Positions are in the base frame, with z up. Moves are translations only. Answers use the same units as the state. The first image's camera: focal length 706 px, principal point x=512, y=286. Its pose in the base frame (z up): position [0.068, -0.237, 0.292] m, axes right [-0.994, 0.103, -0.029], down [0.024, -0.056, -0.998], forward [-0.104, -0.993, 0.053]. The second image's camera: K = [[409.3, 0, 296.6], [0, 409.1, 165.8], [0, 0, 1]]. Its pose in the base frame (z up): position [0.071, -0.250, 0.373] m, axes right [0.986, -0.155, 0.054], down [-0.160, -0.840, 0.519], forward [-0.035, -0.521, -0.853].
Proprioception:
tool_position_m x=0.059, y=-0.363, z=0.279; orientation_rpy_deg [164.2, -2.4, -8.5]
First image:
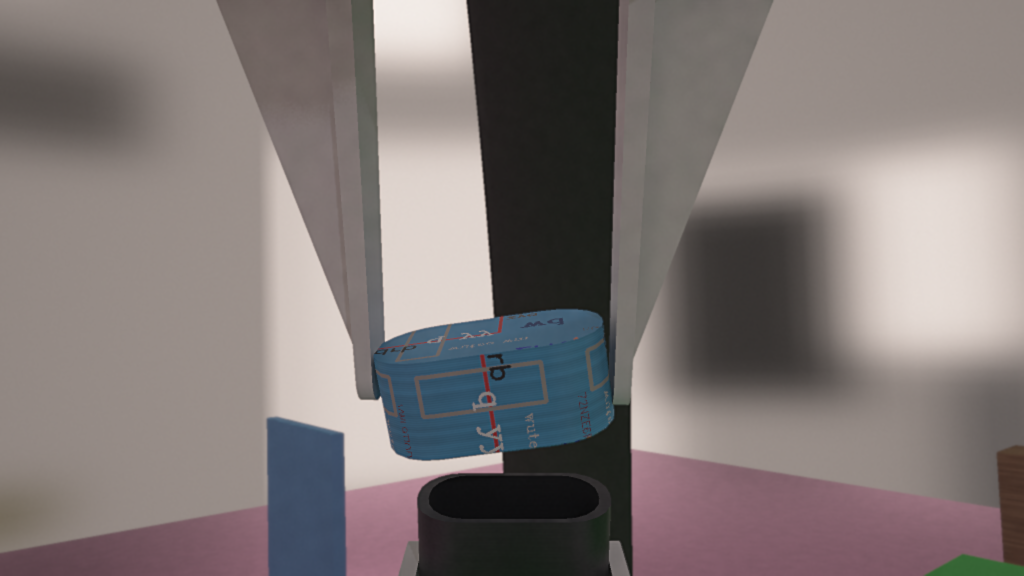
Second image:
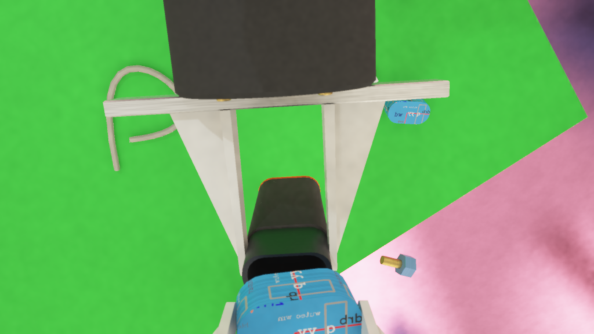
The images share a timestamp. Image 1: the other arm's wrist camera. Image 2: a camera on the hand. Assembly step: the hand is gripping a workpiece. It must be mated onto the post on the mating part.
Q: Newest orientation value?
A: [164.2, -2.4, -8.5]
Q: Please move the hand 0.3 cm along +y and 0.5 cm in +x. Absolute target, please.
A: x=0.064, y=-0.360, z=0.279
